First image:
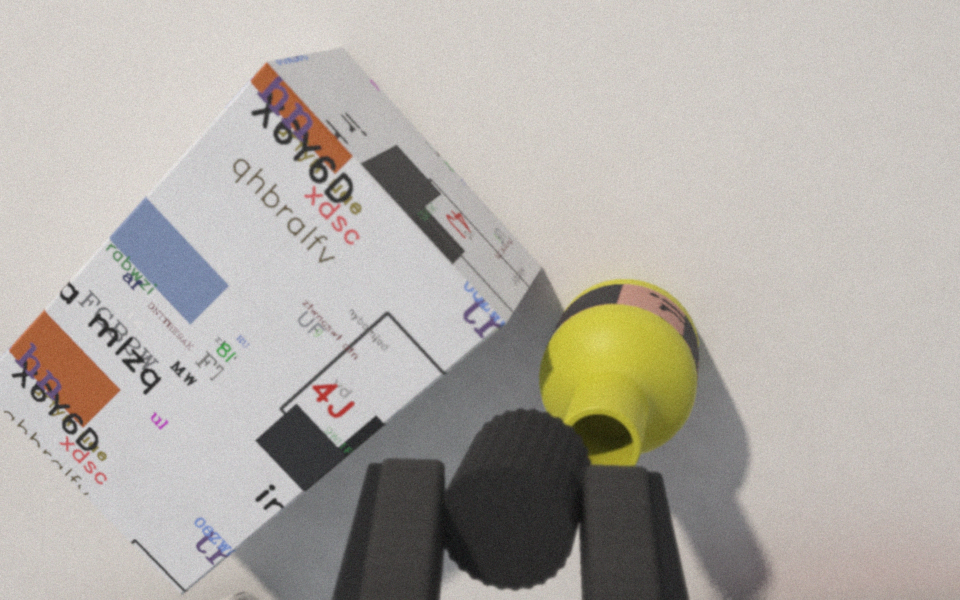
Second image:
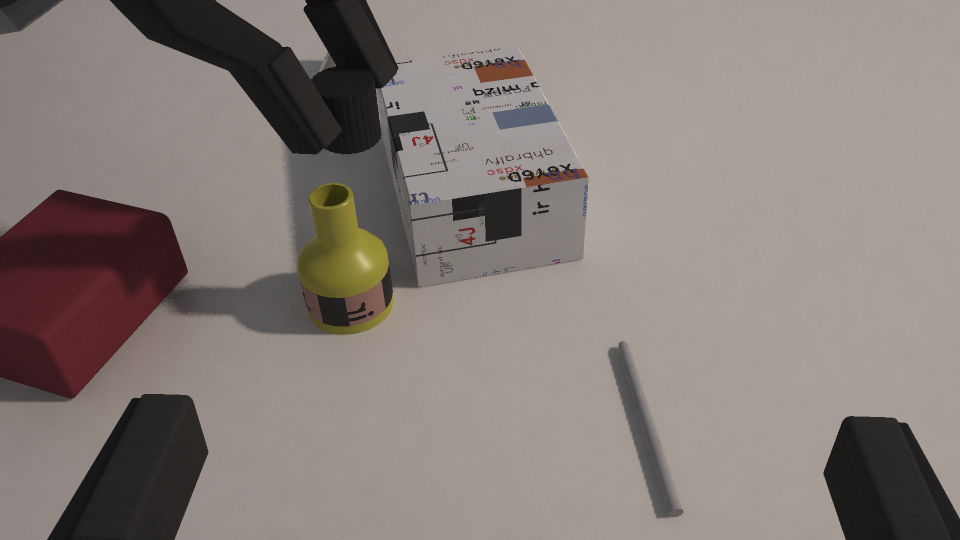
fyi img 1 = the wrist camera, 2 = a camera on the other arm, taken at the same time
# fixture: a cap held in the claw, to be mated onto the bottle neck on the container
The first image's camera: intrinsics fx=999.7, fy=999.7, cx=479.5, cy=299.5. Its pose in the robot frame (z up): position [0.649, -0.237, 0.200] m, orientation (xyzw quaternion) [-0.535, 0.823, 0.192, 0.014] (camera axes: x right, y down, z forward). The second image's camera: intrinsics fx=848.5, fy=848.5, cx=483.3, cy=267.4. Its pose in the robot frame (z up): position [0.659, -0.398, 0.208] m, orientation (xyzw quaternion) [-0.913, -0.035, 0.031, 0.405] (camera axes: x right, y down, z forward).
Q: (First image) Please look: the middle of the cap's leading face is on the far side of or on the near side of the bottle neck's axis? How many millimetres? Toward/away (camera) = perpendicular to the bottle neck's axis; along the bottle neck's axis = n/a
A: near side, 2.0 mm

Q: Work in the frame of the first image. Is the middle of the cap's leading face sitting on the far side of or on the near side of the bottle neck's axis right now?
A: near side

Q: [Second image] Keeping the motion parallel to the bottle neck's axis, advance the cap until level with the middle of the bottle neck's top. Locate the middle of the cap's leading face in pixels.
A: (358, 185)

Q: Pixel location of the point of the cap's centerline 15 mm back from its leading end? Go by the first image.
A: (510, 514)

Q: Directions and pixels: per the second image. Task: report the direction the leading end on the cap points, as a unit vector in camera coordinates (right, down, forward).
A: [0.03, 0.74, 0.67]

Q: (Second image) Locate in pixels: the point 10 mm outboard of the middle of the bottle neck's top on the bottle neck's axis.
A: (325, 169)

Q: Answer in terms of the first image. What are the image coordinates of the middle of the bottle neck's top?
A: (599, 444)

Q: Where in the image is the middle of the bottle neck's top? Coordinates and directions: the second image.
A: (330, 195)

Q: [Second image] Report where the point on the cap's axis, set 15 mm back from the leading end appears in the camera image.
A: (343, 93)

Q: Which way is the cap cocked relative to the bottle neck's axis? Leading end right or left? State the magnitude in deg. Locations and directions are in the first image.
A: 0°

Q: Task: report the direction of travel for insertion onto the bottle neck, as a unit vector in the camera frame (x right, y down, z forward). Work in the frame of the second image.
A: [0.03, 0.74, 0.67]

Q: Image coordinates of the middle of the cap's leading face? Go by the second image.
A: (350, 136)

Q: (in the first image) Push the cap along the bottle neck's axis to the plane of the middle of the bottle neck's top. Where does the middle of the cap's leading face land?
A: (549, 416)

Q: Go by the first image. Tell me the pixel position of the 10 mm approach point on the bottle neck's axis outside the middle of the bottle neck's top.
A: (592, 472)

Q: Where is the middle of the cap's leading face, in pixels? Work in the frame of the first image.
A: (530, 465)

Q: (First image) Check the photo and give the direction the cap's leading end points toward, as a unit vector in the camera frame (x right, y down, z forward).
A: [0.23, -0.30, 0.93]
